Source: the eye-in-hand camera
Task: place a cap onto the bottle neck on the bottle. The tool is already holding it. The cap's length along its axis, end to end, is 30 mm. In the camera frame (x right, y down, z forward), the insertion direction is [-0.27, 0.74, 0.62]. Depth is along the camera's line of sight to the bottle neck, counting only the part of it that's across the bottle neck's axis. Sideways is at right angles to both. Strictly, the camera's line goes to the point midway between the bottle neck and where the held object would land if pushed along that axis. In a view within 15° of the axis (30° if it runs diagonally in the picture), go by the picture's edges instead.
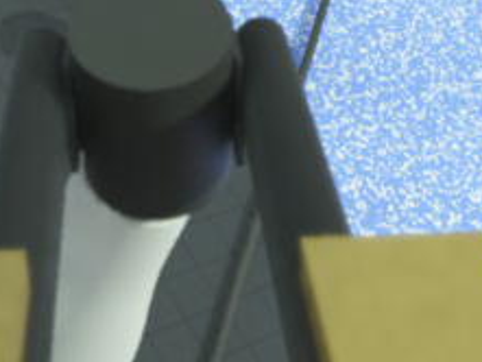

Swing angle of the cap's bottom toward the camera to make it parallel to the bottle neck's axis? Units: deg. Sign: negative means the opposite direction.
9
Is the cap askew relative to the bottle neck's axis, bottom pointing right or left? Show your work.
Bottom at [157, 159]
30 mm back along its center line: [149, 29]
If it were straight, that would be at [220, 32]
The difference has a component of 64.4 px left
At about 7.01 px/mm, that's 64.4 / 7.01 = 9.2 mm
Its back end leans asin(9.2 / 30) = 18° that way, so its bottom points right
Answer: Right
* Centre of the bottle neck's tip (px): [140, 172]
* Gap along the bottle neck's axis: 4.0 mm
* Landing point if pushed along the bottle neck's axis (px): [149, 174]
